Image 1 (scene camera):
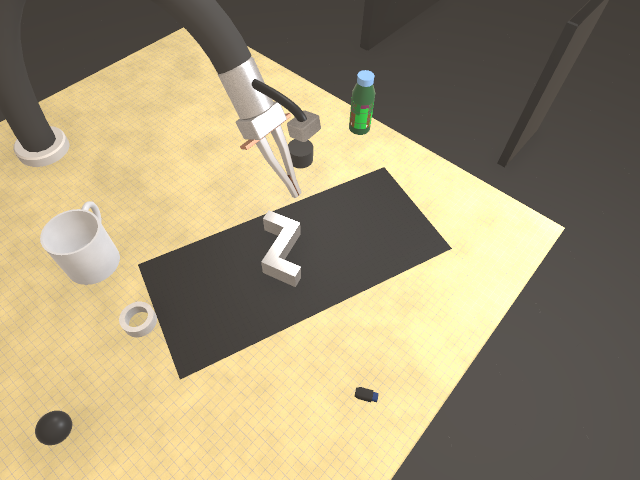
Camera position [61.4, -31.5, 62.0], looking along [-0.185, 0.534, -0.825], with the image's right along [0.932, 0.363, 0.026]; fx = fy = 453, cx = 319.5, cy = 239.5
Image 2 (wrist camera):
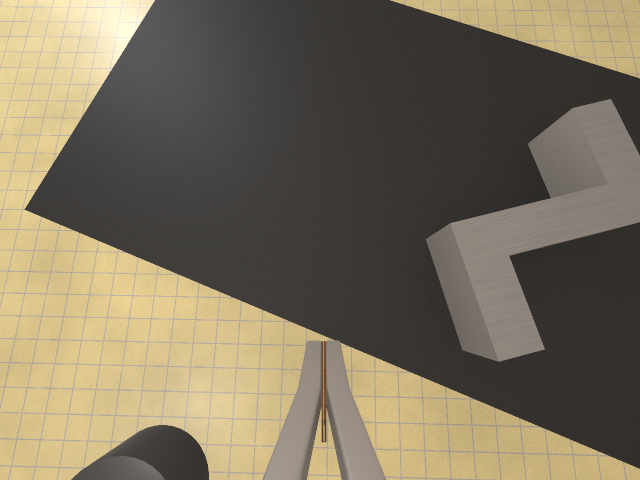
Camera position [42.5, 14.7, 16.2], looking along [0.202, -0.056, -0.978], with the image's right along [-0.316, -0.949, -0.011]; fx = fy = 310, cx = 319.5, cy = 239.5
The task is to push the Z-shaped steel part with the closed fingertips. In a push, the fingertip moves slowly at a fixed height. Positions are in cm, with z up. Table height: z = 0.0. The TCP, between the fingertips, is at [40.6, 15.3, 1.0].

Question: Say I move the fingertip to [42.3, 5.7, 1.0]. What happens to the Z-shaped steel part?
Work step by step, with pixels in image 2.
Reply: The push goes from [323, 350] to [496, 250].
In image 2, it goes mostly right.
The center of mass is at [534, 228]. Projected to the push's height, it's at [526, 231].
The push's line passes through the center of mass.
Pushing right, through the center of mass, slides it with almost no turn.
Answer: It slides along with almost no turn.
